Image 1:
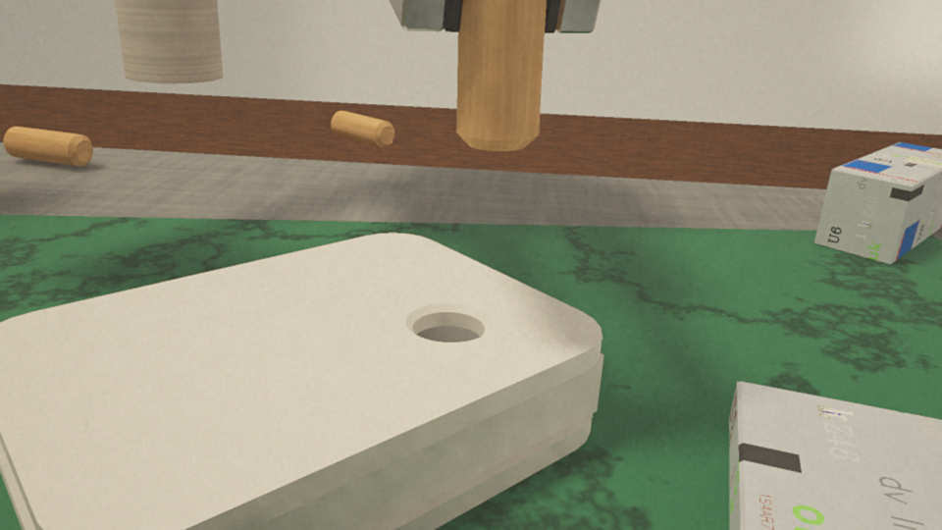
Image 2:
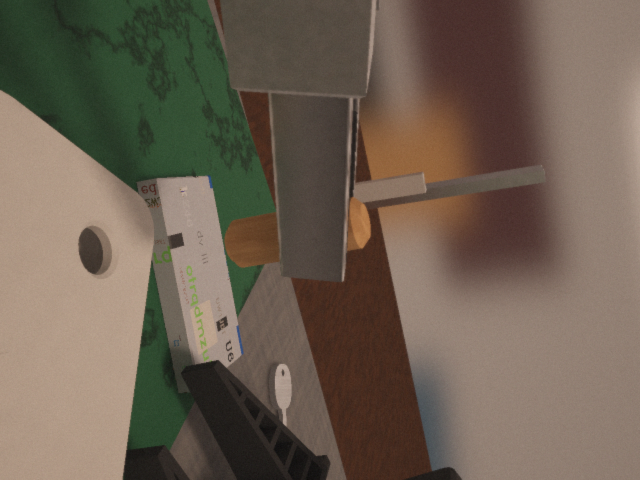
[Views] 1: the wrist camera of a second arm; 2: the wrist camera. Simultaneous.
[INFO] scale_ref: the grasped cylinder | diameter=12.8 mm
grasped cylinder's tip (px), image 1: (497, 145)
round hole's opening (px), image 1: (449, 321)
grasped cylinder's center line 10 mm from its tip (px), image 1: (499, 79)
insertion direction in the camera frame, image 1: [-0.04, 0.92, 0.38]
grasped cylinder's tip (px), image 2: (232, 244)
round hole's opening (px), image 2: (99, 249)
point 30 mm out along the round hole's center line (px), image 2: (198, 234)
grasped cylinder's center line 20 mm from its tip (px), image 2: (302, 232)
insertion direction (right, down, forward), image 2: [-0.95, 0.13, 0.29]
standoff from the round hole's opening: 34.7 mm
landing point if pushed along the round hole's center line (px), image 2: (122, 260)
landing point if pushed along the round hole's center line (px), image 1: (486, 341)
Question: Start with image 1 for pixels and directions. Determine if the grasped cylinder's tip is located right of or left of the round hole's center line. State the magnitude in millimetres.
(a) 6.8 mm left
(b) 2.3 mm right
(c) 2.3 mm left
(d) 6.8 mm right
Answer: d
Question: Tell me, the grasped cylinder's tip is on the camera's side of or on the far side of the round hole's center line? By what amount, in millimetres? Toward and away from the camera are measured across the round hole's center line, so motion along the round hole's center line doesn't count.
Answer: 6.9 mm to the camera's side
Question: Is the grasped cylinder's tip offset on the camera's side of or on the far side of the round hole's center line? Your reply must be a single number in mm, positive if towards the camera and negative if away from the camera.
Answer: 6.9
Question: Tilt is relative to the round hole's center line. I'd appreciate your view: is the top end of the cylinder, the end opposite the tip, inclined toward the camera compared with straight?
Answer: No
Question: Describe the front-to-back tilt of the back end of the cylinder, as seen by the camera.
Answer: Leaning away from the camera
